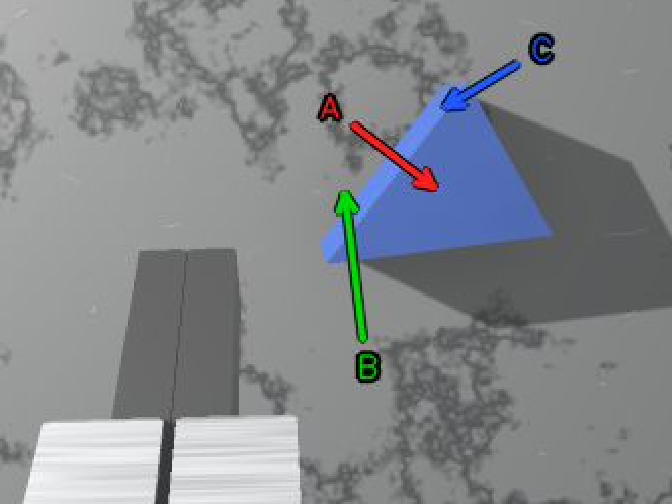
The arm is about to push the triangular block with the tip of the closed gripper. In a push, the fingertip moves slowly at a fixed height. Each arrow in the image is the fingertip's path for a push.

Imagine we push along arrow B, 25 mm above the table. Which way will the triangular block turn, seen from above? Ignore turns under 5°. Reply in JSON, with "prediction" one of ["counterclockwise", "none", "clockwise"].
{"prediction": "clockwise"}
